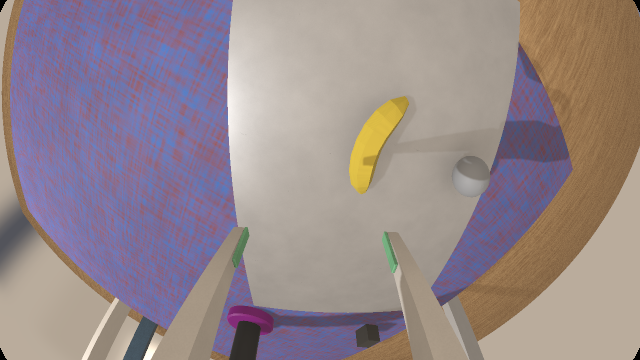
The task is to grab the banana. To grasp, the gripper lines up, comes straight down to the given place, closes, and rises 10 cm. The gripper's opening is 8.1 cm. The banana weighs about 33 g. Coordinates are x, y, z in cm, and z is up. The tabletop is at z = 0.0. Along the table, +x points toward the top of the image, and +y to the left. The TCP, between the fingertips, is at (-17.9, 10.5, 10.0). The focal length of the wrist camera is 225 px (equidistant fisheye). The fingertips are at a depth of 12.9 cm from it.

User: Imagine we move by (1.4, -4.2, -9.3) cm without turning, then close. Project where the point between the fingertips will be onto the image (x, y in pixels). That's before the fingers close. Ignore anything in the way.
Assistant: (363, 156)

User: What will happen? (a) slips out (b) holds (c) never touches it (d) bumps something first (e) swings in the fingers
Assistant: b

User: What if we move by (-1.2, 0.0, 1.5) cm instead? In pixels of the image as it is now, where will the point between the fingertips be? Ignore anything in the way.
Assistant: (315, 267)

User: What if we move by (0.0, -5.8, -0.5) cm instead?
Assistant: (407, 227)

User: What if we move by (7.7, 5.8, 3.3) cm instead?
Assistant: (155, 122)

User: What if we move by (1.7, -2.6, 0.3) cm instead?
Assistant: (364, 214)
